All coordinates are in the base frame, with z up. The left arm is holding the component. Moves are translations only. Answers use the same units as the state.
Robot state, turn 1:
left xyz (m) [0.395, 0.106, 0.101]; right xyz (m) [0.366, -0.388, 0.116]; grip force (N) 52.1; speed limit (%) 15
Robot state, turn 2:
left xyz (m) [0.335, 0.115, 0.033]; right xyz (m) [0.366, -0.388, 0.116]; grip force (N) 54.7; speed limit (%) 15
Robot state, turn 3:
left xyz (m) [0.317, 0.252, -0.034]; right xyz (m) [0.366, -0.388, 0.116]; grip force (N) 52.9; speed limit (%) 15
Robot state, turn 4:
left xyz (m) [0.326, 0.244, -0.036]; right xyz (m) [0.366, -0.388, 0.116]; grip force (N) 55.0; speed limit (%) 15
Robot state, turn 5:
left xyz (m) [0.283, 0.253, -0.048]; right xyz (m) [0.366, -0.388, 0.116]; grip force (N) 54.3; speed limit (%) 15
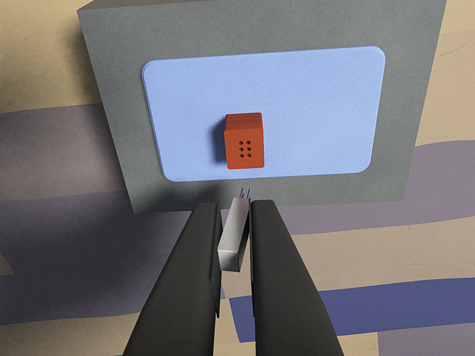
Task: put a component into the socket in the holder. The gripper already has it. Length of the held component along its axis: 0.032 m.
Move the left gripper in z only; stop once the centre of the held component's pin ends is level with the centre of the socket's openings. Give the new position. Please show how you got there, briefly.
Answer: Now at [0.283, 0.253, -0.048]
Move by [0.000, 0.000, -0.004]
x: 0.283 + 0.000 = 0.283
y: 0.253 + 0.000 = 0.253
z: -0.048 - 0.004 = -0.052
So: [0.283, 0.253, -0.052]
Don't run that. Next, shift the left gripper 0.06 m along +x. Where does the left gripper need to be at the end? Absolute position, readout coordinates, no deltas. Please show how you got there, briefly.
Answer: Now at [0.283, 0.253, -0.048]
Move by [0.060, 0.000, 0.000]
x: 0.283 + 0.060 = 0.343
y: 0.253 + 0.000 = 0.253
z: -0.048 + 0.000 = -0.048
So: [0.343, 0.253, -0.048]
